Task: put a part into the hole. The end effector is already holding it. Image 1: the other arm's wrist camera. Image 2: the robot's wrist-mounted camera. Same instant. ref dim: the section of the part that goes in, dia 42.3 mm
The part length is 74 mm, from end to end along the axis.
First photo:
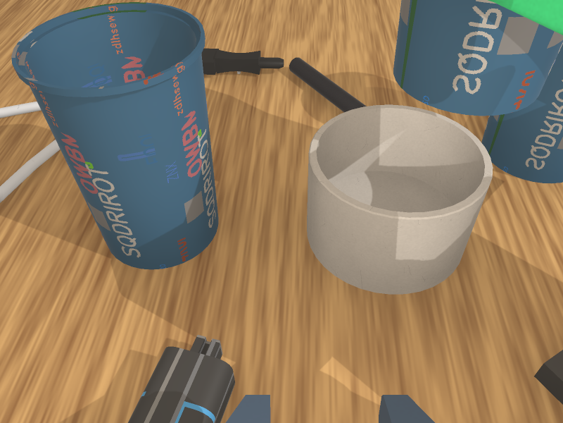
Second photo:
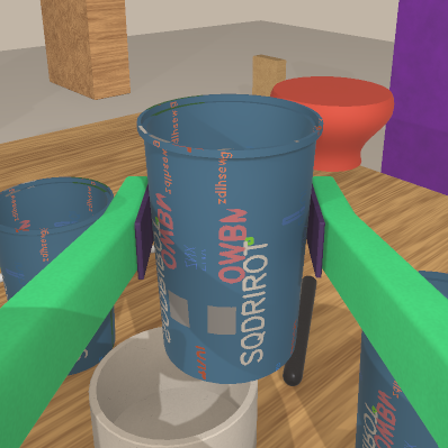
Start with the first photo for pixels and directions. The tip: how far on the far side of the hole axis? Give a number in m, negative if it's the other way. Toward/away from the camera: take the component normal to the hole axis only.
0.014

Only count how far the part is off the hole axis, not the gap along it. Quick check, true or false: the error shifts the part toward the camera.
False

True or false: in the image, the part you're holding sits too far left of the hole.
False

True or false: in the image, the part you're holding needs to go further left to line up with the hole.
True
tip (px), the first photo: (464, 75)
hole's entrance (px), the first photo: (398, 153)
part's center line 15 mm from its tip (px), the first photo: (478, 26)
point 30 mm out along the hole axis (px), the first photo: (415, 67)
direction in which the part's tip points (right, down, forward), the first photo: [0.02, 0.70, 0.71]
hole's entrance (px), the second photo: (174, 377)
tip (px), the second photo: (230, 335)
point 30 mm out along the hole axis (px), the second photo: (171, 304)
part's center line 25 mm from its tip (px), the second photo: (230, 269)
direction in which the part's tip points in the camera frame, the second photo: [-0.02, 0.93, 0.36]
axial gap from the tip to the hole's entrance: 0.022 m
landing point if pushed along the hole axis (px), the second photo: (230, 389)
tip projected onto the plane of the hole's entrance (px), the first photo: (448, 136)
